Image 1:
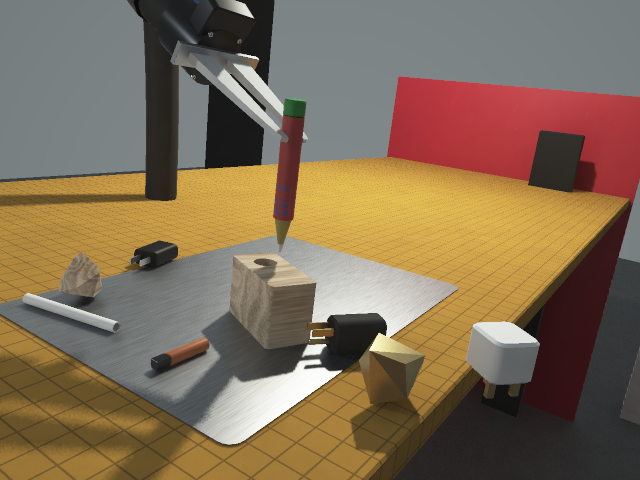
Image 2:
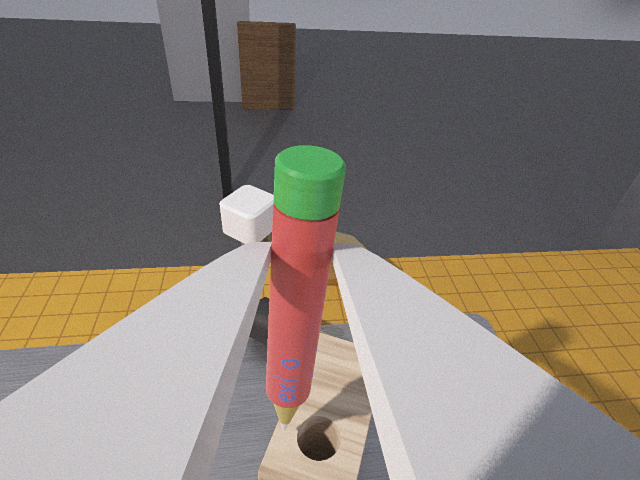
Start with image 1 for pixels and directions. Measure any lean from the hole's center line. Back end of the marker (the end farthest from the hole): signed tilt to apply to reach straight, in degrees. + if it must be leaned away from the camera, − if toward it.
4°
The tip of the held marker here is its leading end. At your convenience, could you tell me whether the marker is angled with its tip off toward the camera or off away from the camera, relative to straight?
Away
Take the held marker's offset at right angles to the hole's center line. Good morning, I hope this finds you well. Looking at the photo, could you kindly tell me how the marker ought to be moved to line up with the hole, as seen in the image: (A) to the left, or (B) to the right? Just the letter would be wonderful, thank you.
A
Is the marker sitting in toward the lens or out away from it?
out
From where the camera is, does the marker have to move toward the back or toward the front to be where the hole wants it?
front
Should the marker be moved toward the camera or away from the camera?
toward the camera
